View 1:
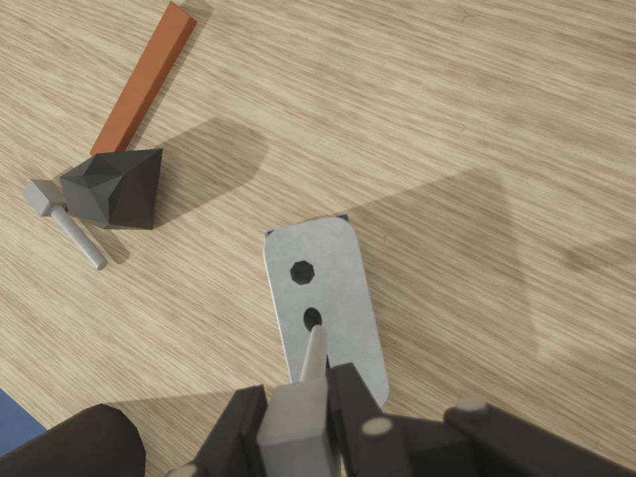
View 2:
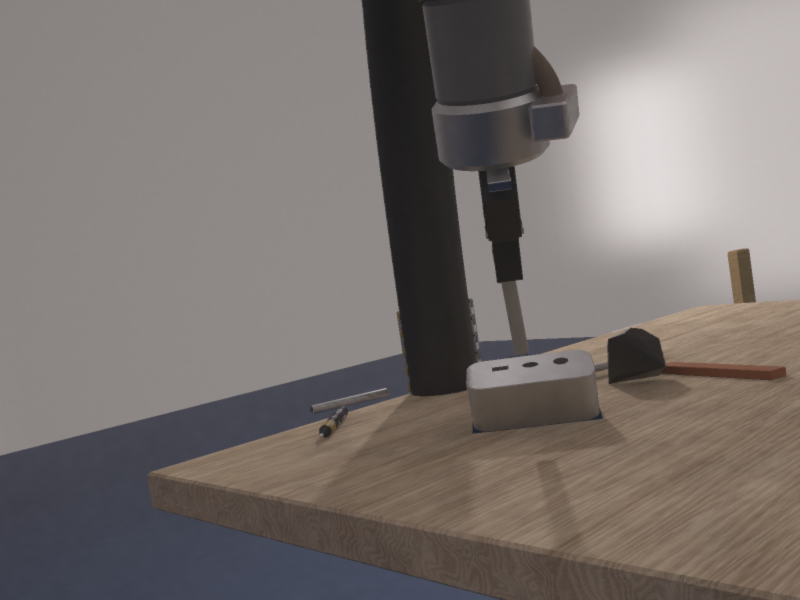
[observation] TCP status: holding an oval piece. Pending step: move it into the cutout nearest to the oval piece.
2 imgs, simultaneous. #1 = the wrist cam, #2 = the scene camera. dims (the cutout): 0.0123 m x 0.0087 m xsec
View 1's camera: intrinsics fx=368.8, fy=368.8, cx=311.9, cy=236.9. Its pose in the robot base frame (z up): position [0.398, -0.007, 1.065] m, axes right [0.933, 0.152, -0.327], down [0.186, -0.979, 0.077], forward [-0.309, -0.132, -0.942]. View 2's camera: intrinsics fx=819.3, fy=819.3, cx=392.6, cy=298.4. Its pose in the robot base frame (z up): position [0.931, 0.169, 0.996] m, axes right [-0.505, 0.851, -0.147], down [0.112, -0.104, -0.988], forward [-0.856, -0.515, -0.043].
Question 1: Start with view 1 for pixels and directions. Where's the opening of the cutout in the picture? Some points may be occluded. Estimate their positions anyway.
(312, 320)

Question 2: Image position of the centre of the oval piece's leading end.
(319, 336)

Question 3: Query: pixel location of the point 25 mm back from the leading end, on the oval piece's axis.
(316, 358)

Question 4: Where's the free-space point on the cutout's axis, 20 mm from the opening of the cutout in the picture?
(311, 331)

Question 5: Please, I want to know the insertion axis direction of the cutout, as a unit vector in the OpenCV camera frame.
[0.02, -0.01, 1.00]

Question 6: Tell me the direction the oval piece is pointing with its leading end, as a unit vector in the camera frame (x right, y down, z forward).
[0.07, -0.06, 1.00]

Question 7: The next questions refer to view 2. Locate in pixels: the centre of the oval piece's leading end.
(521, 353)

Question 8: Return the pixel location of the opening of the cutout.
(530, 364)

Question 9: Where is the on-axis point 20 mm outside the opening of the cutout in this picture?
(526, 341)

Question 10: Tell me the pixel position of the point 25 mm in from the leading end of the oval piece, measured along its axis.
(516, 322)

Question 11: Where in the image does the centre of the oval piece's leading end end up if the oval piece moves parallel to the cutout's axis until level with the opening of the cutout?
(523, 366)

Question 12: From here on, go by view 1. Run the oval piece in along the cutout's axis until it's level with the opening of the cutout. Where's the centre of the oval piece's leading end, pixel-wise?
(319, 329)

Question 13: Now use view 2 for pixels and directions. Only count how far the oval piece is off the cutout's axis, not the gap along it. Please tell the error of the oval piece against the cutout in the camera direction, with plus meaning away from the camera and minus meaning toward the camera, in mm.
-2.3 mm

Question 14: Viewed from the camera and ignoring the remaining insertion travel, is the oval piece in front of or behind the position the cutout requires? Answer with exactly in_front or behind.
in_front

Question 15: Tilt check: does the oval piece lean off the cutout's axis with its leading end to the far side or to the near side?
near side

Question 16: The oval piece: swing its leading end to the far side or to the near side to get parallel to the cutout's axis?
far side

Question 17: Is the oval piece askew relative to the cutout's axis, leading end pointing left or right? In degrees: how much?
2° right

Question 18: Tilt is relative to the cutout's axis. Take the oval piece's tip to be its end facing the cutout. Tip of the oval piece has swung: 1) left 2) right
2

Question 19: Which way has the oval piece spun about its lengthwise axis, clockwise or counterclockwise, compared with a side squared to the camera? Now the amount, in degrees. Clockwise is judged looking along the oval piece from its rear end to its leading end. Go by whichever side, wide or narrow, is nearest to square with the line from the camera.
Unclear from this view: probably between 22° clockwise and 10° counterclockwise. A closer look or another angle would help.

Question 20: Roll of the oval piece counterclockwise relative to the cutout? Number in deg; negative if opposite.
1

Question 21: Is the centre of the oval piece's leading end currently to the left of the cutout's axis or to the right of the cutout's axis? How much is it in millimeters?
4.9 mm left

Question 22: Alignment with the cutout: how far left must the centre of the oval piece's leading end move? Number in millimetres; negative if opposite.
-4.9
